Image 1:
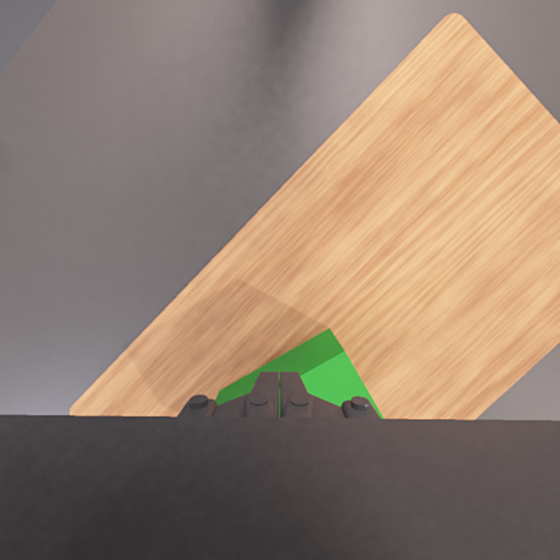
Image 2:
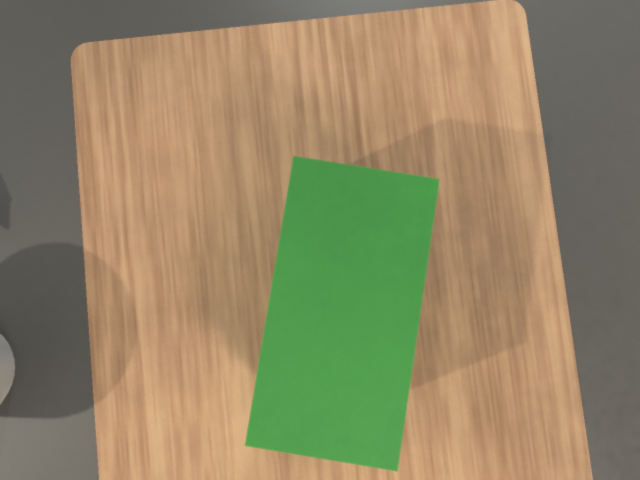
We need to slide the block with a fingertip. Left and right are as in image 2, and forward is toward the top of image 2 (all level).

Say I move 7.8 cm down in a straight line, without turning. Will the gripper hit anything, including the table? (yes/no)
no
